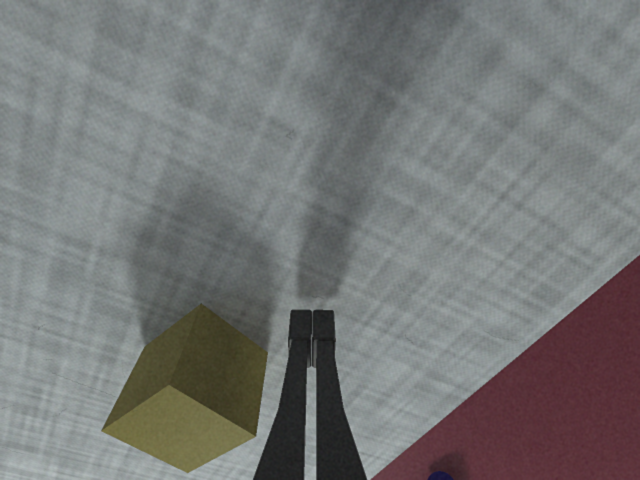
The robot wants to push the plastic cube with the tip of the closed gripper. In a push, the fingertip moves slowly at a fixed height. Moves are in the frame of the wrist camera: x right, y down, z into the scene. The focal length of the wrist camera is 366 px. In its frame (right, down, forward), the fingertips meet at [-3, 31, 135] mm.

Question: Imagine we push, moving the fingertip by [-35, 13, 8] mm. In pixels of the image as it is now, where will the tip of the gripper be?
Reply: [224, 353]

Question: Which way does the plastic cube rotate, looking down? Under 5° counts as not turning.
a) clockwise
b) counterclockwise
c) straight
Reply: c
